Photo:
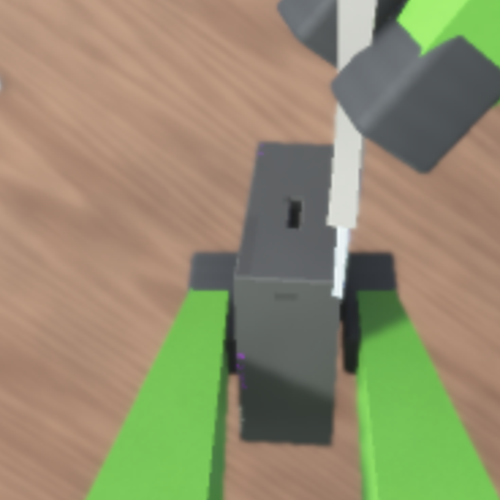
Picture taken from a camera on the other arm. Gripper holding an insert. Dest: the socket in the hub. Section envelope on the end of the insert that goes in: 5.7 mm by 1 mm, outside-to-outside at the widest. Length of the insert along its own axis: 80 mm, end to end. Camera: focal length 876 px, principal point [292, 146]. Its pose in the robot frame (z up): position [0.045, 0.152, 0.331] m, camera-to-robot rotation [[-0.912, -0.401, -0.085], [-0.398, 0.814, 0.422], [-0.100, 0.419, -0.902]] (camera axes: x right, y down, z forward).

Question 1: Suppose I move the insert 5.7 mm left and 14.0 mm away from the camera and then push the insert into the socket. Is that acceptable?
Not yet. Swing the insert's back end 14.9 deg away from the camera, pivoting on its leading end. Roll it 5.0 deg counterclockwise, as seen from its back end. Then make that move, and guide it straight in.

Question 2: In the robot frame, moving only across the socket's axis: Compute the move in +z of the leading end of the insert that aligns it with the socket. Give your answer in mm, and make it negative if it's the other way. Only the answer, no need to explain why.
-13.5

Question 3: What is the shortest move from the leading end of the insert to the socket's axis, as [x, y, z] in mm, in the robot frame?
[6.8, 0.6, -13.5]

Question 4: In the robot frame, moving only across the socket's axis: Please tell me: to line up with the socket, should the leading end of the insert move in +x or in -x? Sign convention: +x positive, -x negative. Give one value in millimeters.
6.8

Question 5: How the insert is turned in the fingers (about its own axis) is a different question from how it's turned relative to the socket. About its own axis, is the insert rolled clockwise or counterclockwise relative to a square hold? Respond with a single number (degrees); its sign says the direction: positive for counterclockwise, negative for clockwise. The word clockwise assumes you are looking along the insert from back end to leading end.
-25.8

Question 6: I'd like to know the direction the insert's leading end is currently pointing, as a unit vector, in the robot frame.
[-0.33, 0.86, -0.40]
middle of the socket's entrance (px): [295, 212]
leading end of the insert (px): [340, 276]
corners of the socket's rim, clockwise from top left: [292, 198], [301, 198], [299, 227], [289, 226]
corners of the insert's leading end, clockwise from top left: [338, 255], [347, 257], [341, 298], [333, 297]
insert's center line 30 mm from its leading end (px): [353, 92]
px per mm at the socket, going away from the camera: 4.8
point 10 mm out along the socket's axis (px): [296, 148]
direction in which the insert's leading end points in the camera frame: [0.00, 0.66, 0.75]
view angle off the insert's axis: 33.1 deg
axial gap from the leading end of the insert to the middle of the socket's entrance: 1.8 mm
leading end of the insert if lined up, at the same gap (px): [295, 201]
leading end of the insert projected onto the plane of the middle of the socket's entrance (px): [339, 288]
